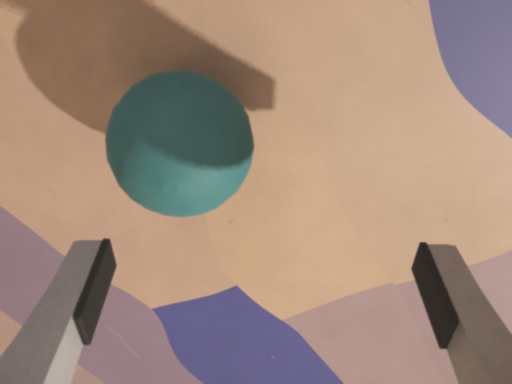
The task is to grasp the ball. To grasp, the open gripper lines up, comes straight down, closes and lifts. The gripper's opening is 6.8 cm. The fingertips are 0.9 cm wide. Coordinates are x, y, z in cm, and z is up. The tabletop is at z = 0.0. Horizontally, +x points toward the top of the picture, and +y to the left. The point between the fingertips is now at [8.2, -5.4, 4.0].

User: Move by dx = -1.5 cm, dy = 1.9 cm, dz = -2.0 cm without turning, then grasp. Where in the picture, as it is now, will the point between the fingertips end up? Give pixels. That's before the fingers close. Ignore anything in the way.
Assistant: [196, 238]

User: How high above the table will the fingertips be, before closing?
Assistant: 2.0 cm

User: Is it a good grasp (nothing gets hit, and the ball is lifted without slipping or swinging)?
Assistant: No

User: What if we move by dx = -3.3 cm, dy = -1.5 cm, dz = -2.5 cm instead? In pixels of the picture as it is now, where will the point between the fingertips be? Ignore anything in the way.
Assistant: [311, 270]

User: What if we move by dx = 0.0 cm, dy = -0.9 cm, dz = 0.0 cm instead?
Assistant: [302, 253]

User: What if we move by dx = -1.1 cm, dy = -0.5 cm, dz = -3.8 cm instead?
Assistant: [279, 189]

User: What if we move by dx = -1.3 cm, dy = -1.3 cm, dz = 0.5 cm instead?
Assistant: [317, 309]

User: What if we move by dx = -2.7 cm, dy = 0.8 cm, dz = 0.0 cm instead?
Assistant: [233, 326]

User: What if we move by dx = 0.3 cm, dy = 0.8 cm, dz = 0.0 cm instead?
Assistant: [226, 243]
